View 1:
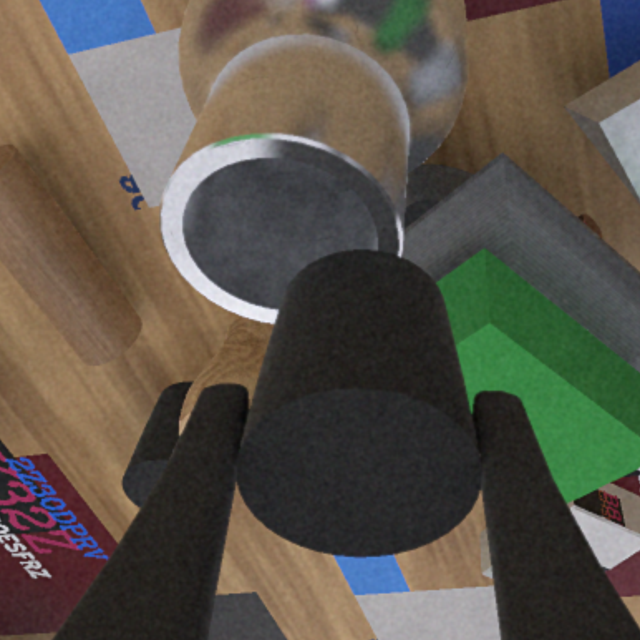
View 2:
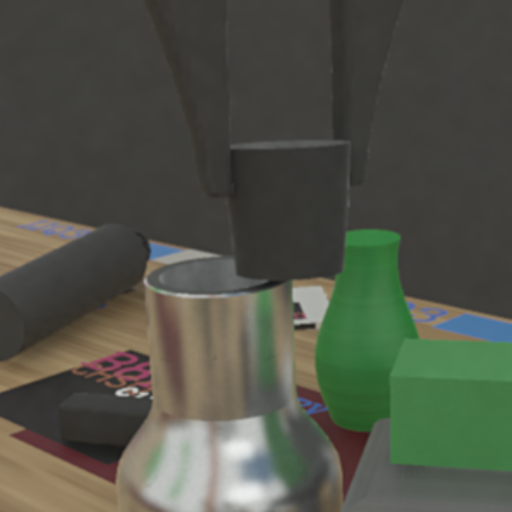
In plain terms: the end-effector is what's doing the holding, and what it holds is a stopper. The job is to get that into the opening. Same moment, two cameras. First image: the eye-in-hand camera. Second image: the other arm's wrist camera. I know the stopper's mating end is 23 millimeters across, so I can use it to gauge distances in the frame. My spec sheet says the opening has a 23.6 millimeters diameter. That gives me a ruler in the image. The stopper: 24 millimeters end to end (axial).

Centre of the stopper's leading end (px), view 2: (289, 271)
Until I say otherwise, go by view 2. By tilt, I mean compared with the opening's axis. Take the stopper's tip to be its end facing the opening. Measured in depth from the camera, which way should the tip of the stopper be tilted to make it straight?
Away from the camera
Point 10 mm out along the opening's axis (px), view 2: (215, 225)
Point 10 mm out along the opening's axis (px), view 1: (264, 298)
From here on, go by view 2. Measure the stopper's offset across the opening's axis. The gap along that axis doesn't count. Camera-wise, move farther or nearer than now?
Farther
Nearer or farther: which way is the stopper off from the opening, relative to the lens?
Nearer
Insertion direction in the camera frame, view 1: [0.08, -0.57, 0.82]
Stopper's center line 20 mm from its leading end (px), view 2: (286, 167)
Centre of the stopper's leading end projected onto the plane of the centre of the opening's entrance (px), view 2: (289, 278)
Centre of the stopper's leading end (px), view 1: (363, 318)
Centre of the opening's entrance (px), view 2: (218, 274)
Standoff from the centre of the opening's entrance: 1 mm
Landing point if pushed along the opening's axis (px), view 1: (363, 310)
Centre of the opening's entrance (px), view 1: (279, 239)
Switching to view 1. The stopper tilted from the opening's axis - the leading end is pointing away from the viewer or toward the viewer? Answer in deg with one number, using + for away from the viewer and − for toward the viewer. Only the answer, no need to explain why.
+5.8
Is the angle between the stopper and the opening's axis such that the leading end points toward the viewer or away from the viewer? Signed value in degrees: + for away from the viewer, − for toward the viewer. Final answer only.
+5.8
